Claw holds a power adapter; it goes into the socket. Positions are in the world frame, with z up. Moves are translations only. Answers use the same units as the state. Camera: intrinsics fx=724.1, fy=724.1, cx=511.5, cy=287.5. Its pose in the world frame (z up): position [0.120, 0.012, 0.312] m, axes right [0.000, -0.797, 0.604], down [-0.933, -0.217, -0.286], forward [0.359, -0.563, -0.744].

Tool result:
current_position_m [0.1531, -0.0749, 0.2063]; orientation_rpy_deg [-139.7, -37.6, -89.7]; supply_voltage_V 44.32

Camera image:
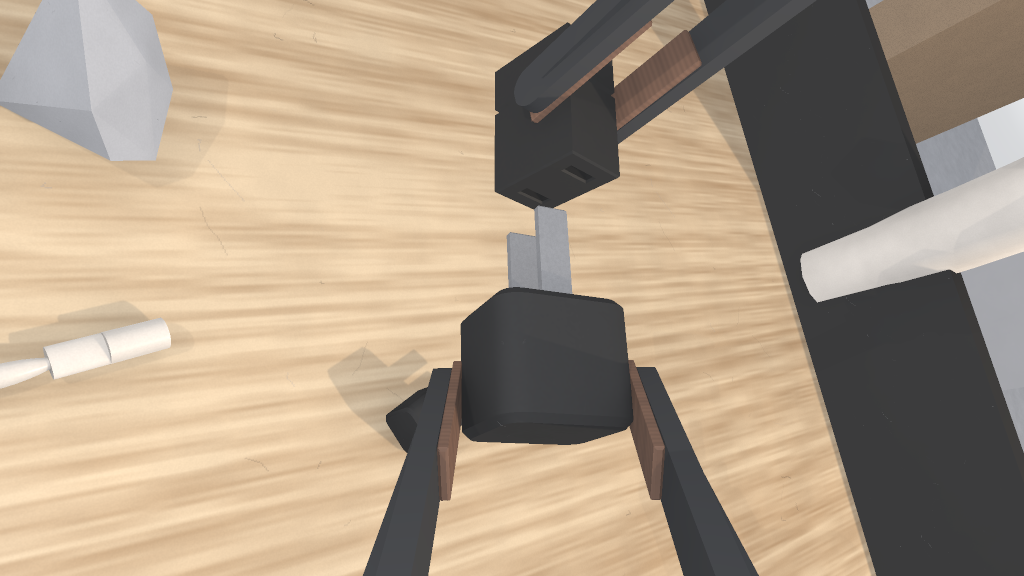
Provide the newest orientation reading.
[-139.7, -37.6, -89.7]
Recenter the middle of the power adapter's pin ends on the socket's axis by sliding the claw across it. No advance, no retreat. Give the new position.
[0.1531, -0.0809, 0.2060]
